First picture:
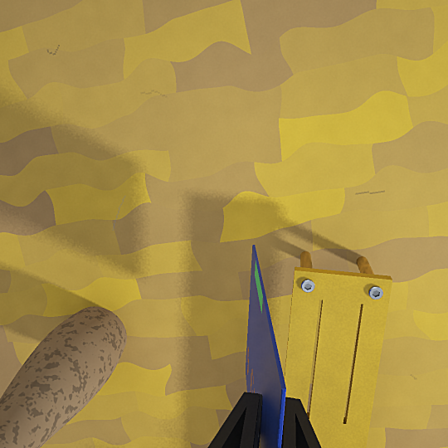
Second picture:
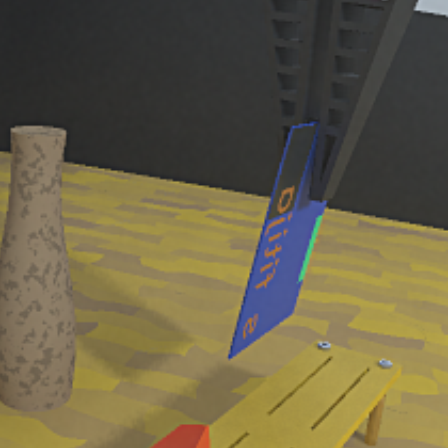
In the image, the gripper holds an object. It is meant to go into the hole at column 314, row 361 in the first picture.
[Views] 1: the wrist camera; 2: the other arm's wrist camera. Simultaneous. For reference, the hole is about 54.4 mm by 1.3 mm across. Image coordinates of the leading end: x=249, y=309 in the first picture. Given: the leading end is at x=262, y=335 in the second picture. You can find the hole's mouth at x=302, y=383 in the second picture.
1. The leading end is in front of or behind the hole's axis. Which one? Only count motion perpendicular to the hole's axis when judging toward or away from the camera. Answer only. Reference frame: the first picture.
In front

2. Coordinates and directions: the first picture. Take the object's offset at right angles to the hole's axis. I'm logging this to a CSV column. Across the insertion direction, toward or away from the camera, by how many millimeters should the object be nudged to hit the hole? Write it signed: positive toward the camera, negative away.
-22.1

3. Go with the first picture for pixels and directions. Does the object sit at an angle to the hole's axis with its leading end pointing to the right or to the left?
Left

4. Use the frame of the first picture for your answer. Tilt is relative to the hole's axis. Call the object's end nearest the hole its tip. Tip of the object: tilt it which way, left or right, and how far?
9° to the right

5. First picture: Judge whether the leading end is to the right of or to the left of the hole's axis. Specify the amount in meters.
Left, 0.0264 m

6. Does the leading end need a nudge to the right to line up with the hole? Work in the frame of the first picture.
Yes
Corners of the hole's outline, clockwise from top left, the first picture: x=319, y=302, x=322, y=302, x=309, y=416, x=306, y=416
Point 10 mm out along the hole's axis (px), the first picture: x=315, y=376
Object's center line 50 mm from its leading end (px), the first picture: x=260, y=390
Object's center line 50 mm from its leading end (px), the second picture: x=296, y=215
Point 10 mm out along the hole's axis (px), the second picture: x=306, y=357
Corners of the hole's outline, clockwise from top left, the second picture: x=267, y=412, x=329, y=357, x=332, y=358, x=271, y=413
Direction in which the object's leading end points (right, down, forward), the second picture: [-0.30, 0.89, 0.33]
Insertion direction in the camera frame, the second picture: [-0.16, 0.95, 0.29]
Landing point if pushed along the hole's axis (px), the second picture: x=261, y=342
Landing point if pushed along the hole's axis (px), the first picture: x=250, y=306
